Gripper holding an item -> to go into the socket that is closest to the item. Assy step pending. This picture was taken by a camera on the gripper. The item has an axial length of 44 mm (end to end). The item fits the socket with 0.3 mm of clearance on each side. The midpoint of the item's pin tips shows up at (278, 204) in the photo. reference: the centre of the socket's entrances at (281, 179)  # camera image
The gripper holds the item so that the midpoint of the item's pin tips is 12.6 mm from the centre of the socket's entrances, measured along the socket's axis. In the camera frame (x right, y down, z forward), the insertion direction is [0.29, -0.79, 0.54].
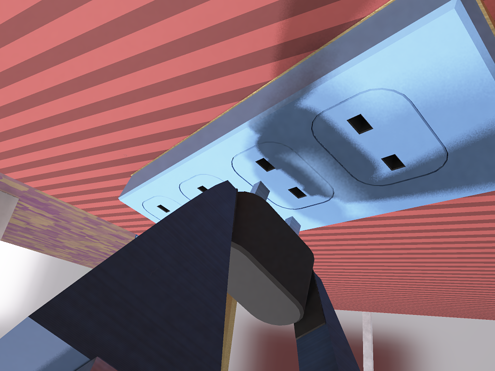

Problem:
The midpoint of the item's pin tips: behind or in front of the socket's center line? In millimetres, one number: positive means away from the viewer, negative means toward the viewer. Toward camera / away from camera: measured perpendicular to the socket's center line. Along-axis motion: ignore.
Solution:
1.3
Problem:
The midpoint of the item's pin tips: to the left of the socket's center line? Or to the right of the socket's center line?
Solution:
Right
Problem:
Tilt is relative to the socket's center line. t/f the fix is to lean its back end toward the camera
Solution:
false
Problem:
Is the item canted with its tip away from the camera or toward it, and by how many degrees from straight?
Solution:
Tip away from the camera, 16°
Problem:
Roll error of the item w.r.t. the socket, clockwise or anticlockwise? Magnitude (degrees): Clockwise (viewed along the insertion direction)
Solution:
0 deg
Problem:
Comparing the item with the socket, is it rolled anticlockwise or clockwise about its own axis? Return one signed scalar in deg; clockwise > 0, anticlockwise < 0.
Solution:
0
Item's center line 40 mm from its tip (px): (251, 278)
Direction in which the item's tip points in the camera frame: [0.29, -0.60, 0.74]
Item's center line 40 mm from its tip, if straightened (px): (251, 292)
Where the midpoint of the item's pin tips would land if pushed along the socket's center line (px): (284, 182)
